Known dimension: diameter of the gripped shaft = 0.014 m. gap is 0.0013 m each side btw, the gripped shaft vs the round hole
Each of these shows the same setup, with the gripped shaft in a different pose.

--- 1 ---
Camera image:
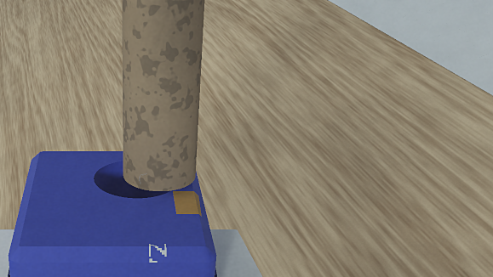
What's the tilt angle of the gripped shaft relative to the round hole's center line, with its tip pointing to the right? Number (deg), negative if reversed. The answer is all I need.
+1

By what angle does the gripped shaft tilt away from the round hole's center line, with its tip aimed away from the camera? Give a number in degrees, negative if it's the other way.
0

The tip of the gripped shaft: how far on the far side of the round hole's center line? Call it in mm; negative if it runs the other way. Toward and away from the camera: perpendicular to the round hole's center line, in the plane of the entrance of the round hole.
+0.3

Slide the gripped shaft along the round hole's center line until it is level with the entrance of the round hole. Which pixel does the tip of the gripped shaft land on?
(159, 178)

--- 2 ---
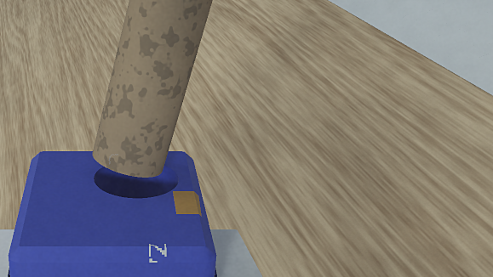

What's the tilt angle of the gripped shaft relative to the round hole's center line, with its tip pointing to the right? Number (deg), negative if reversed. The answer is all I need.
-13

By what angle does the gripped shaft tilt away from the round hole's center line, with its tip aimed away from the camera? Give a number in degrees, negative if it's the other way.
-4

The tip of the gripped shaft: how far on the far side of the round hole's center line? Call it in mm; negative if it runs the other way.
+0.9

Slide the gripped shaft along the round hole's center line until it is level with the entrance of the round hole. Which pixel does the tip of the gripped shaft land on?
(127, 176)
